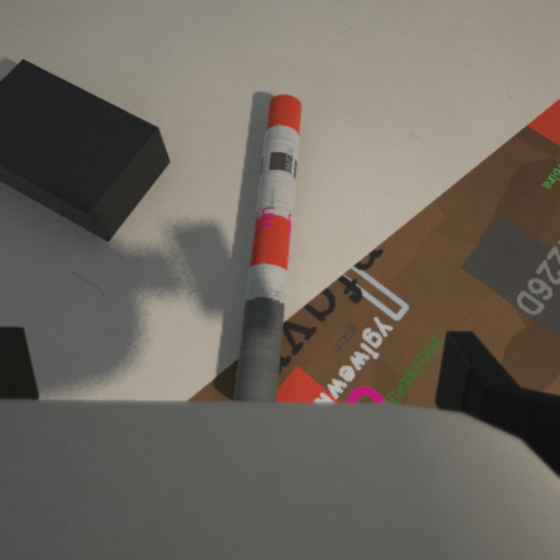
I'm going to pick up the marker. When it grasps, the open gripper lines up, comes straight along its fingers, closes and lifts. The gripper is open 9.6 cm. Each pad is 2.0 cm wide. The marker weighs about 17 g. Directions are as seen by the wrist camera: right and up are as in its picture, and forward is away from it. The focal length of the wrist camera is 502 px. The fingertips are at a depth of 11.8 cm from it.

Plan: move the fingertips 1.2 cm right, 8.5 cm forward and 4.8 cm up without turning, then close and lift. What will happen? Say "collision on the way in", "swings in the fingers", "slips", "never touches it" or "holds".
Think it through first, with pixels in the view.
Open fingertips: [166, 210] and [403, 212]
Their height above the table: 2.2 cm
Way in: clear.
The fingers overlap it by 0.2 cm from their tips.
They meet a corner or a slope.
That's too steep for friction to hold.
Answer: slips

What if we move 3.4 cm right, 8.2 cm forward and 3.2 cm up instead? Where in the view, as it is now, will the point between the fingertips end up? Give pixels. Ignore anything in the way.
[339, 249]

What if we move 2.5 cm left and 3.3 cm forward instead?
[162, 346]

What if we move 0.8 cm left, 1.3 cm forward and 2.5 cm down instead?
[211, 452]

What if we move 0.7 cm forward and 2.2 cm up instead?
[238, 270]
